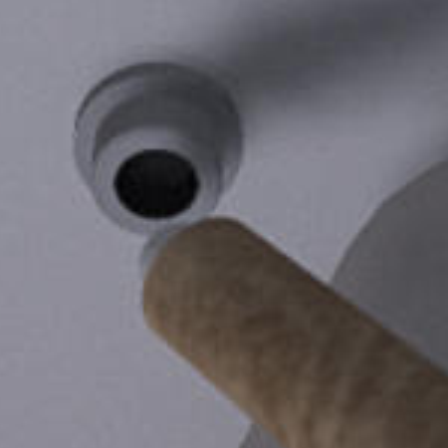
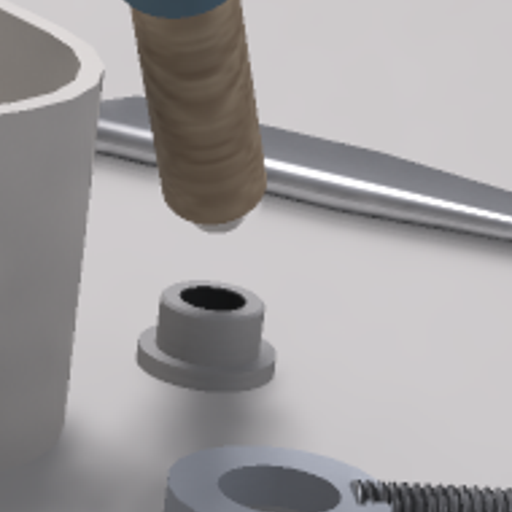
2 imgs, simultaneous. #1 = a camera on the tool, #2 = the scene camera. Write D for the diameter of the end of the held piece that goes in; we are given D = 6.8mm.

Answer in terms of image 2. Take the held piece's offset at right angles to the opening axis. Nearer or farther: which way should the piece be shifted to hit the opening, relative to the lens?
Farther
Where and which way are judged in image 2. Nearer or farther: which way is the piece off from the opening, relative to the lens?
Nearer
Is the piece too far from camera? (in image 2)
No
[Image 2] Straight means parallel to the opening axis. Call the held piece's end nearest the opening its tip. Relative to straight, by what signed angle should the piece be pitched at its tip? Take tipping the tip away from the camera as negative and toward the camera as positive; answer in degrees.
+32.0°
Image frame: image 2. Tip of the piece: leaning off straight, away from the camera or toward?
Away
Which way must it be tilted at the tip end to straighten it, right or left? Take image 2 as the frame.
left
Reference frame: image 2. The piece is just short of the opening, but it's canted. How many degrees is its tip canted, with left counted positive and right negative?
-10.0°
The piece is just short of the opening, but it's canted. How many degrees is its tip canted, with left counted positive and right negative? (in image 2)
-10.0°
